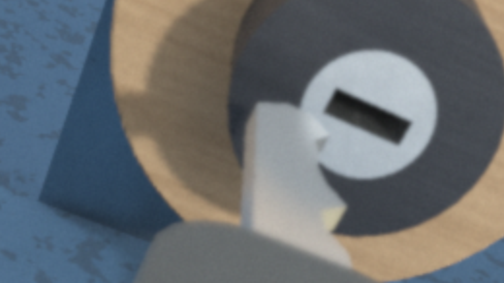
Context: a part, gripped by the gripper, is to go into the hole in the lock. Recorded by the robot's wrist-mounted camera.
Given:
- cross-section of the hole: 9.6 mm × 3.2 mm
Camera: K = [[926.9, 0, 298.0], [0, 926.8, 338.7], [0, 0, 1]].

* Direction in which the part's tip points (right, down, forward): [-0.02, -0.62, 0.79]

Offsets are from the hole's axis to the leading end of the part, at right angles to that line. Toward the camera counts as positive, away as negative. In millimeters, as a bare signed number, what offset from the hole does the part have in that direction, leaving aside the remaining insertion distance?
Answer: 4

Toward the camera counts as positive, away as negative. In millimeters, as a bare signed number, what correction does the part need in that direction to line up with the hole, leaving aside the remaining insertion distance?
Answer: -4
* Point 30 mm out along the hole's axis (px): (395, 270)
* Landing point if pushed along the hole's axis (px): (291, 90)
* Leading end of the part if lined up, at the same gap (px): (373, 147)
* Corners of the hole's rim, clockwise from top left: (335, 87), (413, 121), (398, 146), (322, 112)
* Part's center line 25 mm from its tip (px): (297, 254)

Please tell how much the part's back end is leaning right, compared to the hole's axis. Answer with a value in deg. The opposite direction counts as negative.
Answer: 0
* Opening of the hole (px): (368, 117)
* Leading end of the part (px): (292, 119)
